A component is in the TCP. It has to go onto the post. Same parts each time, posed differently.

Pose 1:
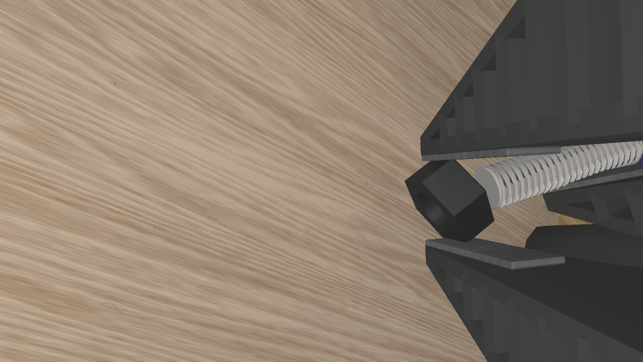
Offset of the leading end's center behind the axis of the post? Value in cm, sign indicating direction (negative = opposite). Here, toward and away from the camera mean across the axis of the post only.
-0.03
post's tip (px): [486, 188]
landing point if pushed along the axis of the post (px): [484, 181]
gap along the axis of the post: 0.52 cm

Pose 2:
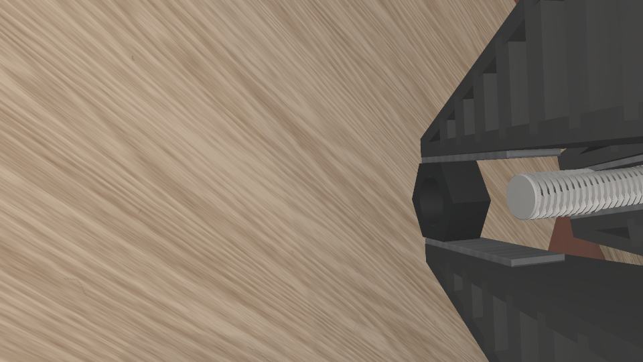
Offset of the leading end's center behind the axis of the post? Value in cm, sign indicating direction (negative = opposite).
0.64
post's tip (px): [520, 197]
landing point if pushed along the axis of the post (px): [500, 195]
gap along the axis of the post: 0.84 cm

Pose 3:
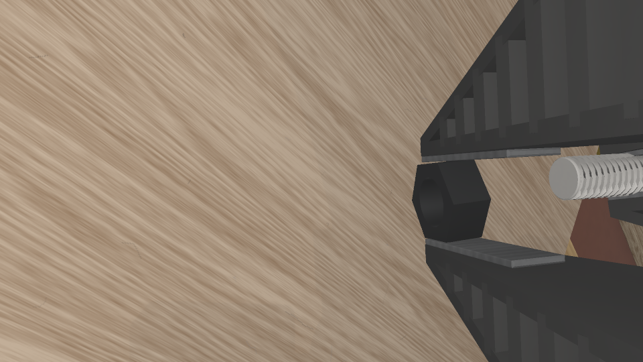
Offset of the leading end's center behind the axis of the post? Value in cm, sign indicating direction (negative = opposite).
0.16
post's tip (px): [562, 178]
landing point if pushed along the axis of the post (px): [558, 190]
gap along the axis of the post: 2.32 cm

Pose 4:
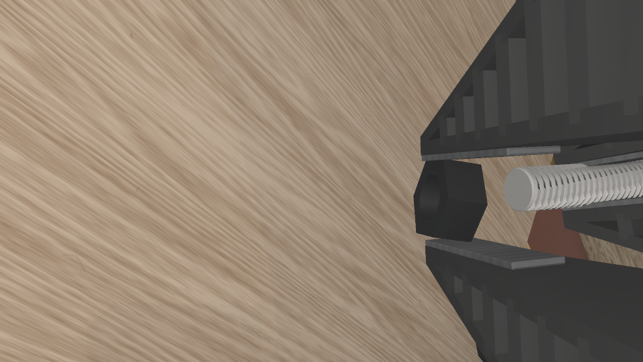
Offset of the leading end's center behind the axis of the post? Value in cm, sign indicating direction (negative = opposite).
0.19
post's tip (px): [517, 189]
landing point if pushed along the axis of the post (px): [512, 198]
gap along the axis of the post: 1.18 cm

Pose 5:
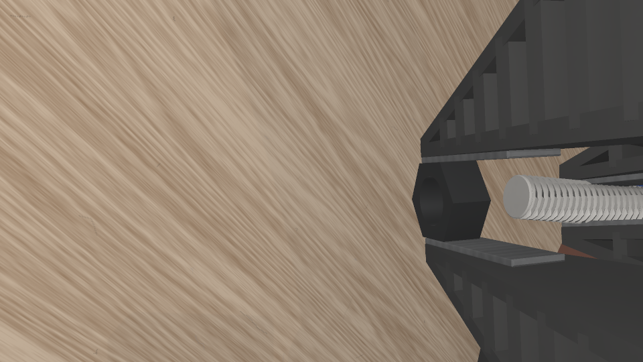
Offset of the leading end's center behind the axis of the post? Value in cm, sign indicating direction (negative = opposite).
0.09
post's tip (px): [515, 196]
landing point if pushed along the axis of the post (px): [512, 202]
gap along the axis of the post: 1.13 cm

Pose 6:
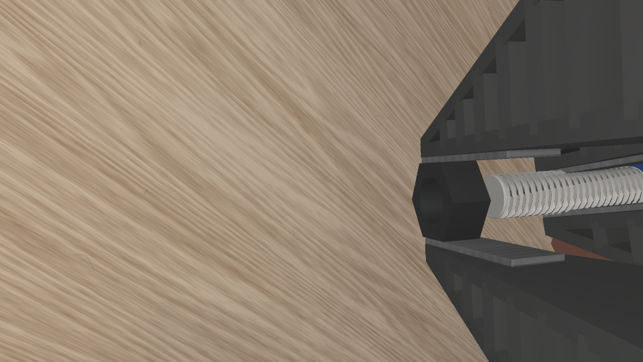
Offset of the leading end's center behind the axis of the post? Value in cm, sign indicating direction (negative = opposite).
0.00
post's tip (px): [491, 196]
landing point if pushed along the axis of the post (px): [491, 196]
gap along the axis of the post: 0.60 cm

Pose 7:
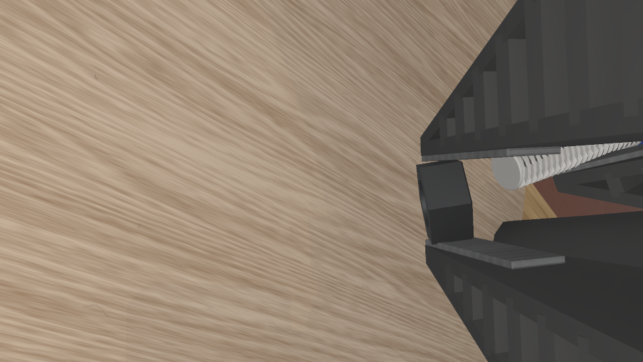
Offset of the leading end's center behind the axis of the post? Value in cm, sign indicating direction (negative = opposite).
-0.10
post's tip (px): [505, 169]
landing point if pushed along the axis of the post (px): [512, 179]
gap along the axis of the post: 1.29 cm

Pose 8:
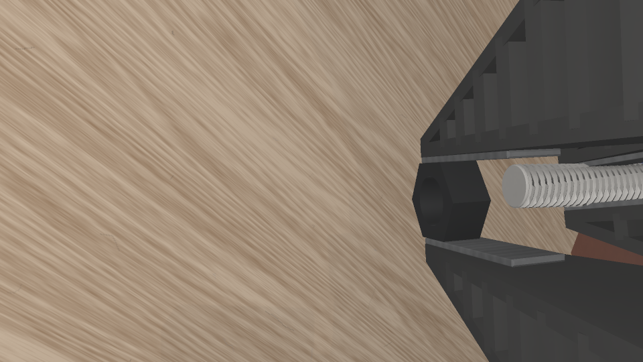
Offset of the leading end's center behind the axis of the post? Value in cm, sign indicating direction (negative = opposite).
-0.06
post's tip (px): [513, 186]
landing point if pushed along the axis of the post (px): [515, 197]
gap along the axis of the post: 1.16 cm
